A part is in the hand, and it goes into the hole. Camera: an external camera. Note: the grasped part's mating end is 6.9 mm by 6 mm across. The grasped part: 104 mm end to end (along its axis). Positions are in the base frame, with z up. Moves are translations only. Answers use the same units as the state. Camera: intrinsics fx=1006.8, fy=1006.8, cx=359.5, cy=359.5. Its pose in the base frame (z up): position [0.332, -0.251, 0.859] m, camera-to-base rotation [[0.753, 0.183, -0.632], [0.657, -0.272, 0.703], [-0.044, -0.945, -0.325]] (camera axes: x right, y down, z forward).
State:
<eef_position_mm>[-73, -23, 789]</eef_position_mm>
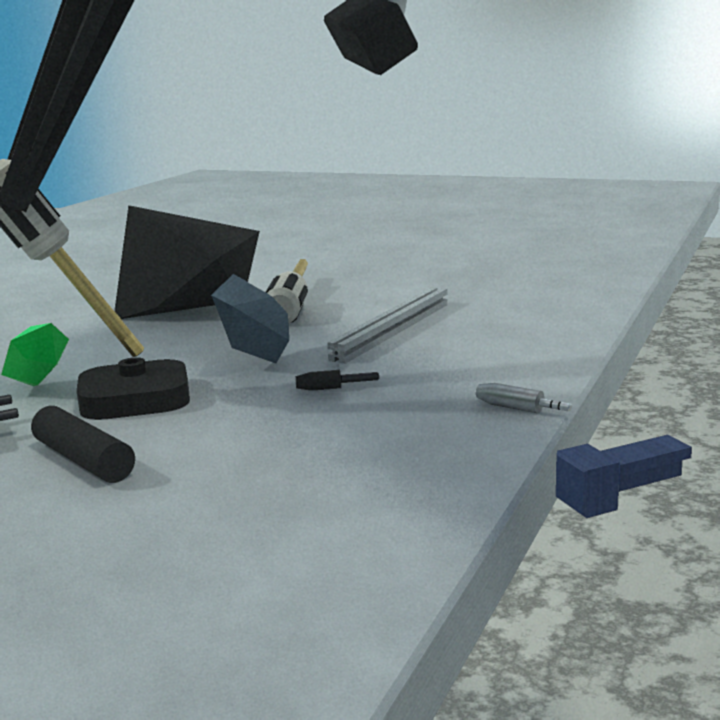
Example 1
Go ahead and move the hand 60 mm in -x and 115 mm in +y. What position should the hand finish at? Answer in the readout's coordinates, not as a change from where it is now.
[-133, 92, 789]
